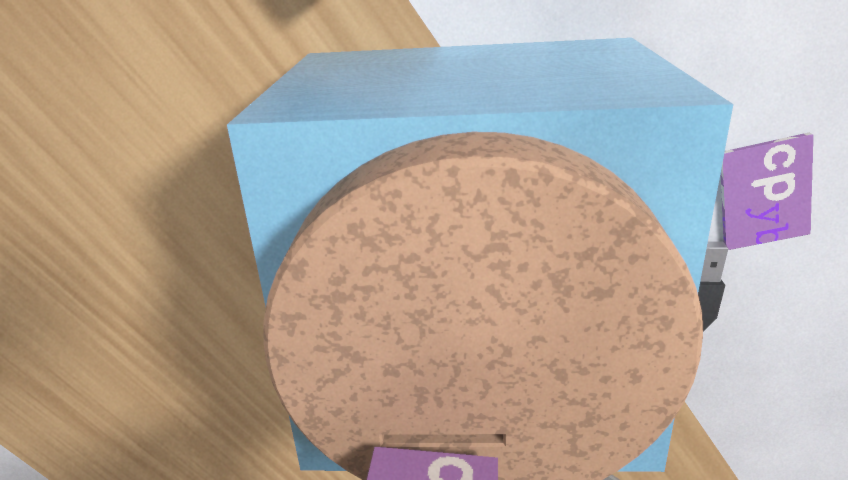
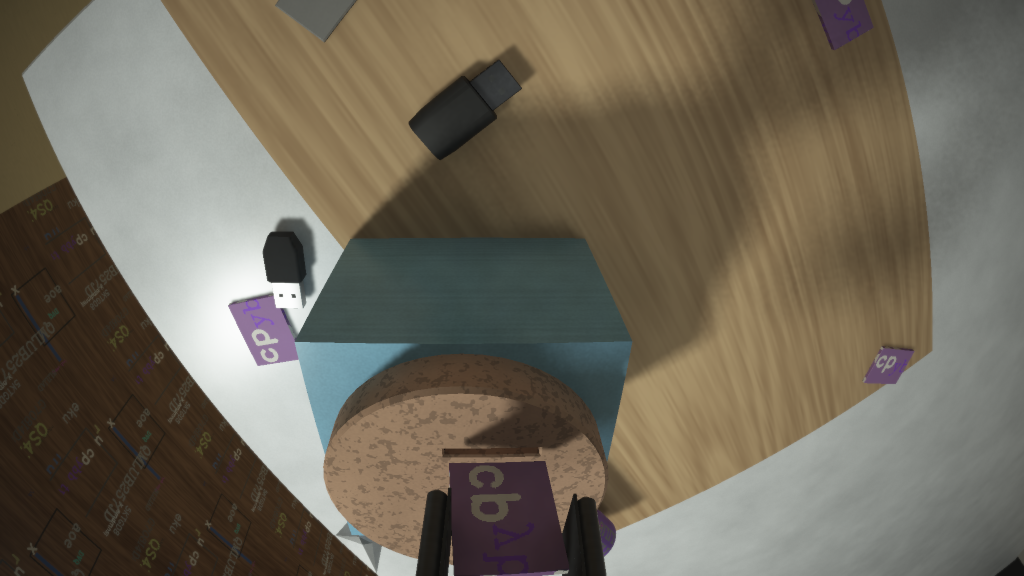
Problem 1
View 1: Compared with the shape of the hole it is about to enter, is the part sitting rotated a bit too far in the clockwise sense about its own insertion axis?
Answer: Yes

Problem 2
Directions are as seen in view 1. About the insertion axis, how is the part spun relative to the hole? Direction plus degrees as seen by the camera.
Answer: CW 3°

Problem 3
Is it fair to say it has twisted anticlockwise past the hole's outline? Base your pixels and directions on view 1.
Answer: No

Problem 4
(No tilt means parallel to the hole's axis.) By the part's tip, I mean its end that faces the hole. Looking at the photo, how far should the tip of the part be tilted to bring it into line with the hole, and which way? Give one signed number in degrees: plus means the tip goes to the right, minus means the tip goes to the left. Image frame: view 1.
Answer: -3°

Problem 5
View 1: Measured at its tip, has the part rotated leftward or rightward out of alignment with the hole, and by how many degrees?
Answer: Rightward, 3°

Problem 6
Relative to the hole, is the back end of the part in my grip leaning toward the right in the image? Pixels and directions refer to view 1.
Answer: No

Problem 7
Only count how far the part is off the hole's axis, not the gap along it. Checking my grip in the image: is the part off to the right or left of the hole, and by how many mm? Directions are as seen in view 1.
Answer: Left, 1 mm
